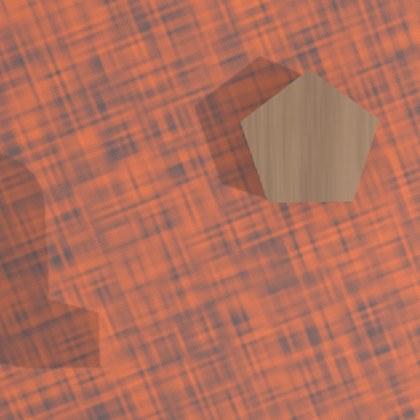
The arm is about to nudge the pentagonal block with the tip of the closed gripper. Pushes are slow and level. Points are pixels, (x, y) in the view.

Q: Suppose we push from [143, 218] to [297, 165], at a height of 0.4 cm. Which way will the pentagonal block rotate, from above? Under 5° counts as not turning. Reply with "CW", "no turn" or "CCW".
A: CCW
